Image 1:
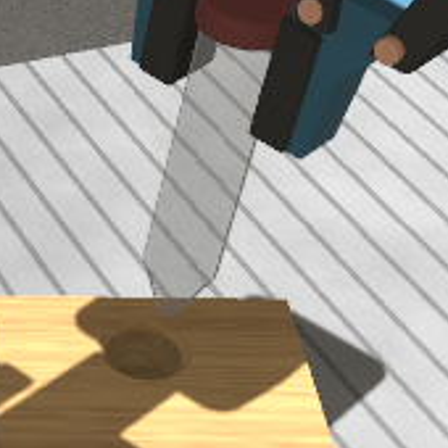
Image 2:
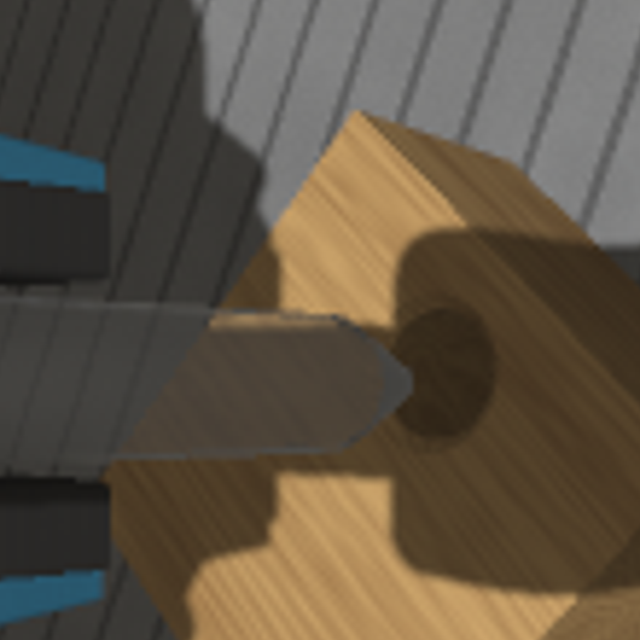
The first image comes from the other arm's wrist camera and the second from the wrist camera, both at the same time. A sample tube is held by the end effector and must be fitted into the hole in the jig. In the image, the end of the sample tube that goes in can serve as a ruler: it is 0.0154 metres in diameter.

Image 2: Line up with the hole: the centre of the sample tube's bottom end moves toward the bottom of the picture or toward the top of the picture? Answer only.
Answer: up
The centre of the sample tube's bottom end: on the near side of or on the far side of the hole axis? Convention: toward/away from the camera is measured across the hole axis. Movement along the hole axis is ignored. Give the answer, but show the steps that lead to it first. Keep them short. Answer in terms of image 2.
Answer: Image 2: tip at (401, 383), hole at (430, 373)
Image 1: tip at (167, 311), hole at (144, 348)
Let g be the gap along the axis, d the offset away from image 2's camera, and s the offset downward in image 2
s ≈ 1.7 mm
In image 2 it looks 3.3 mm out along the axis: 0.58 g + 0.82 d - 0.01 s = 3.3
In image 1 it looks 8.5 mm out along the axis: 0.75 g - 0.51 d - 0.41 s = 8.5
Solving: g = 10.1 mm, d = -3.1 mm
=> near side
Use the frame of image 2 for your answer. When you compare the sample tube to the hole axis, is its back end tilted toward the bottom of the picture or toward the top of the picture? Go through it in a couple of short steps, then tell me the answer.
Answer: Tip at (401, 383)
50 mm back along its center line: (88, 381)
If it were straight, that would be at (91, 348)
The difference has a component of 33.1 px toward the bottom of the picture
At about 10.49 px/mm, that's 33.1 / 10.49 = 3.2 mm
Its back end leans asin(3.2 / 50) = 4° that way, so its tip points toward the top of the picture
=> down
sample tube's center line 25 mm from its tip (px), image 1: (192, 220)
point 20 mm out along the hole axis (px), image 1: (158, 276)
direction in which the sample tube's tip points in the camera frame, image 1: [-0.05, 0.69, 0.72]
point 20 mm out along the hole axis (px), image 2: (331, 360)
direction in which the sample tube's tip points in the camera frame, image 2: [0.76, 0.01, 0.65]
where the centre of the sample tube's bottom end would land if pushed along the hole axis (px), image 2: (448, 389)
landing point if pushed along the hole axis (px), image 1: (160, 347)
